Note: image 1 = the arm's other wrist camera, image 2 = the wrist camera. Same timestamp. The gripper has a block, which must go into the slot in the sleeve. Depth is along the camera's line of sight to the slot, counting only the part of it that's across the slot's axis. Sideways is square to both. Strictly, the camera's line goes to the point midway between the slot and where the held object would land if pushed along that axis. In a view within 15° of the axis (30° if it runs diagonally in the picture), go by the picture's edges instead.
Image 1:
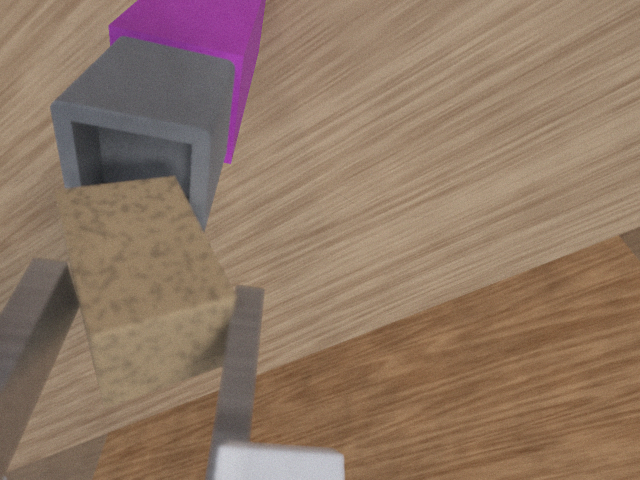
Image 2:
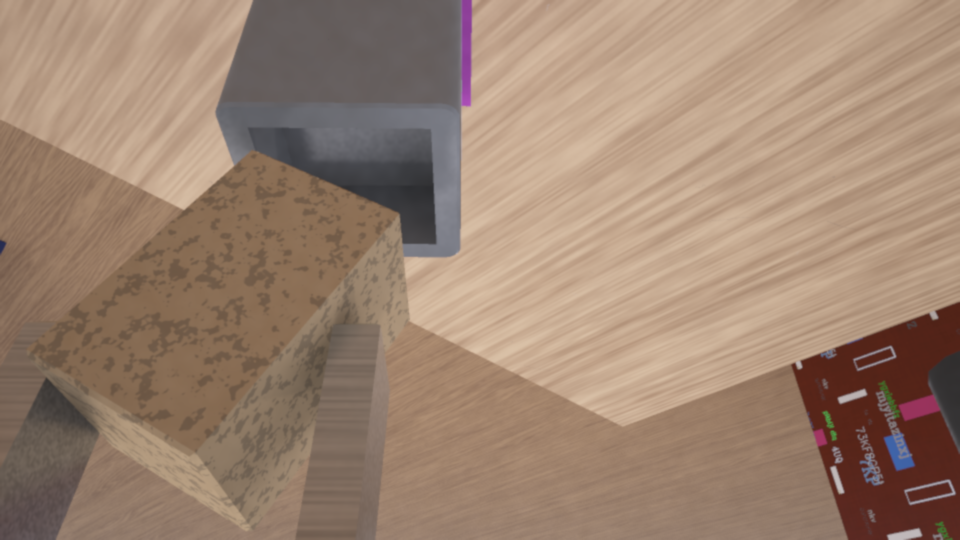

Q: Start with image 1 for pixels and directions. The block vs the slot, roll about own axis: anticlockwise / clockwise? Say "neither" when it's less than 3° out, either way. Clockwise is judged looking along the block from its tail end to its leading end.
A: neither

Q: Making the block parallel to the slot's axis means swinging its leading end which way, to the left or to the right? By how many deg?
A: 27° right

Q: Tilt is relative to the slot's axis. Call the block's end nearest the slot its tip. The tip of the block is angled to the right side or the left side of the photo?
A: It is angled to the left side.

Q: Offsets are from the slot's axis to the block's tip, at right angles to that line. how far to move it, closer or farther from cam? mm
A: closer, 2 mm

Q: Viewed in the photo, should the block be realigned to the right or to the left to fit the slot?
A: Left
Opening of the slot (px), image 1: [135, 180]
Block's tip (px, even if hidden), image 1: [121, 222]
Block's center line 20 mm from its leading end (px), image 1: [150, 302]
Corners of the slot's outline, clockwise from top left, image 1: [70, 120], [192, 144], [188, 228], [85, 212]
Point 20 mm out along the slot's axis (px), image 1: [99, 247]
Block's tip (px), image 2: [337, 237]
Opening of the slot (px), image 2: [351, 191]
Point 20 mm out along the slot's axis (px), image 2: [333, 320]
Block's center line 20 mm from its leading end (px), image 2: [221, 365]
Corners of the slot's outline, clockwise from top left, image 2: [247, 127], [431, 128], [436, 244], [285, 243]
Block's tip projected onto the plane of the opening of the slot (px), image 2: [346, 176]
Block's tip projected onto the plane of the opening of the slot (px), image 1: [137, 191]

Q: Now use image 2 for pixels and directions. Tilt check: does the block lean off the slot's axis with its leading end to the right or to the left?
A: Right

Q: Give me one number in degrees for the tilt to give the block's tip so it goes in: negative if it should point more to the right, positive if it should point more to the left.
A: +29°

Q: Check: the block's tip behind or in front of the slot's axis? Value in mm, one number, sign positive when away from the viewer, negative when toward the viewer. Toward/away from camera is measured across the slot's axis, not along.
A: -3

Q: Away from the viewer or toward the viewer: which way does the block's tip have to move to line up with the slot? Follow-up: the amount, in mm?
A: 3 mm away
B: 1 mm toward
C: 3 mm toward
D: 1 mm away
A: A
